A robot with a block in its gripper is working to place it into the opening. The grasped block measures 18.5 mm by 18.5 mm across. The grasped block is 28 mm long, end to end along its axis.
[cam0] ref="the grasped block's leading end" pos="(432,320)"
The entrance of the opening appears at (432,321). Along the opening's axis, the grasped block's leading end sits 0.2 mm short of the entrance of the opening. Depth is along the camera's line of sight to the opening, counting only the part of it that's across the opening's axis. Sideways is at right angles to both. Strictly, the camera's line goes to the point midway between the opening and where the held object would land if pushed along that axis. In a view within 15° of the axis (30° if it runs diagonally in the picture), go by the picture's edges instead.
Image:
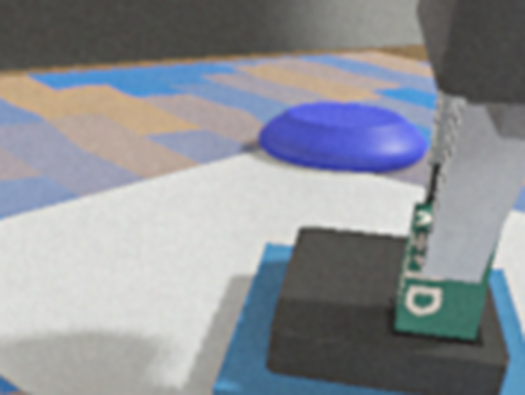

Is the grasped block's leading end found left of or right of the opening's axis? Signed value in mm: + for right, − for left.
0

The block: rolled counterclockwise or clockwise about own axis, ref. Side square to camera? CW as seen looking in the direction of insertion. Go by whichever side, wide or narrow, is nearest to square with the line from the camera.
Counterclockwise
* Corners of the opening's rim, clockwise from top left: (393,301), (469,310), (476,343), (393,332)
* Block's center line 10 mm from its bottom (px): (440,284)
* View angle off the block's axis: 65.8°
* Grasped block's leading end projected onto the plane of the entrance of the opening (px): (432,321)
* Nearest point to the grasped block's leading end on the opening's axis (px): (433,320)
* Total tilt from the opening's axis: 0.4°
